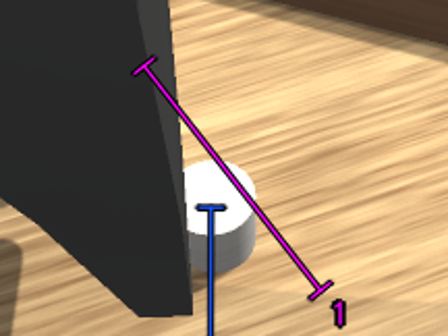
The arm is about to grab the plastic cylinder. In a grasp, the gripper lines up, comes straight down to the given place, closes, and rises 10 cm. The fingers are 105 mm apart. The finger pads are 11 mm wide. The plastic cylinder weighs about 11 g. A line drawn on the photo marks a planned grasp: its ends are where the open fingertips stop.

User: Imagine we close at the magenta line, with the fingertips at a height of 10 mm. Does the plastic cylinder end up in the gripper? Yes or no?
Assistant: No
